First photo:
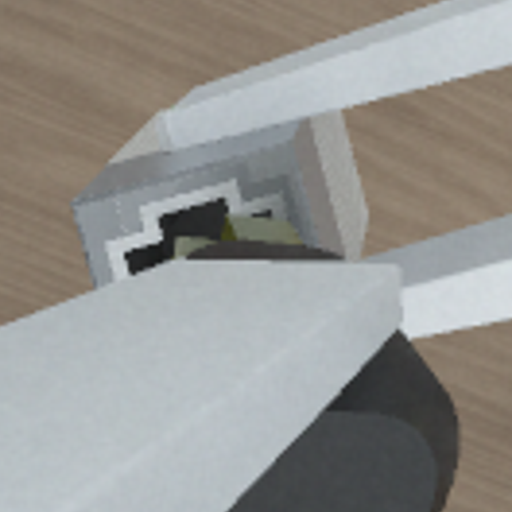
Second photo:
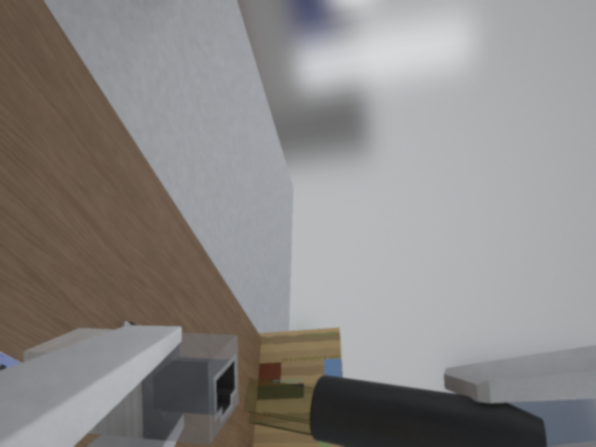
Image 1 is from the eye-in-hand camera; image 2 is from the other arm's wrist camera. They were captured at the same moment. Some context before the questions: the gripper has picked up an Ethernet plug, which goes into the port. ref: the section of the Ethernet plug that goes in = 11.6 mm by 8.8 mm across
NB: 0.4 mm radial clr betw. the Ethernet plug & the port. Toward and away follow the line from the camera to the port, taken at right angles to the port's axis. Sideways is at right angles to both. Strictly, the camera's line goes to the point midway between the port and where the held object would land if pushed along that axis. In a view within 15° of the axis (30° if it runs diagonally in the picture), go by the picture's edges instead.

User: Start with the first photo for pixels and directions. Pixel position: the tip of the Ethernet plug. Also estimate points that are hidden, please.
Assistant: (242, 283)

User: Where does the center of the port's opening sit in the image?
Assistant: (208, 270)

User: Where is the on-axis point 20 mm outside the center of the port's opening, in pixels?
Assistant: (171, 340)

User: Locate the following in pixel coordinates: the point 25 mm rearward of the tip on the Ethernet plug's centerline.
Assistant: (273, 357)

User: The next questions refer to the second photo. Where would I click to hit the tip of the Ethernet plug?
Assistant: (257, 395)

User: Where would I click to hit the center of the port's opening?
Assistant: (226, 385)

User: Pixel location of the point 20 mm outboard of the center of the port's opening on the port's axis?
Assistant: (310, 390)

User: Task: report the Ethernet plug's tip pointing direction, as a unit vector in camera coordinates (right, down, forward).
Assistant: [-0.93, 0.00, 0.37]

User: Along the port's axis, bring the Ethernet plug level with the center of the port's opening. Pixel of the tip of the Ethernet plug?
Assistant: (219, 392)

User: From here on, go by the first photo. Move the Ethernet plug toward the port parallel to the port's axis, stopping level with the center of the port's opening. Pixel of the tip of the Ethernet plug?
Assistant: (254, 256)

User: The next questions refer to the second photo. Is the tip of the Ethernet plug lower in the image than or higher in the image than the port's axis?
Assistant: Lower

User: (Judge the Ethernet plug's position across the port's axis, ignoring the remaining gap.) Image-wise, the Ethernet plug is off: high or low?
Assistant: Low

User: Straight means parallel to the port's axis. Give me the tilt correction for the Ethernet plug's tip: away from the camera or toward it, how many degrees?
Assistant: Toward the camera, 10°

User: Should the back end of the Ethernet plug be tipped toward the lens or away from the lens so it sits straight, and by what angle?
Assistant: Away from the lens, 10°

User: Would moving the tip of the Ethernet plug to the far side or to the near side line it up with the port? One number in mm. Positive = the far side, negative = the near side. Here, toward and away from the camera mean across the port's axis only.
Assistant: 4

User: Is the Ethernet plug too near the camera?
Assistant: Yes

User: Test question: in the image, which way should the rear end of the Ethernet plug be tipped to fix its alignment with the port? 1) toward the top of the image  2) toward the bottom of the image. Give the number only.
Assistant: 1

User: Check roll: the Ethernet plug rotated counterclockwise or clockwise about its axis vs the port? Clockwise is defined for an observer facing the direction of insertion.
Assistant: Clockwise

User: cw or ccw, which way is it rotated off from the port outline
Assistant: cw
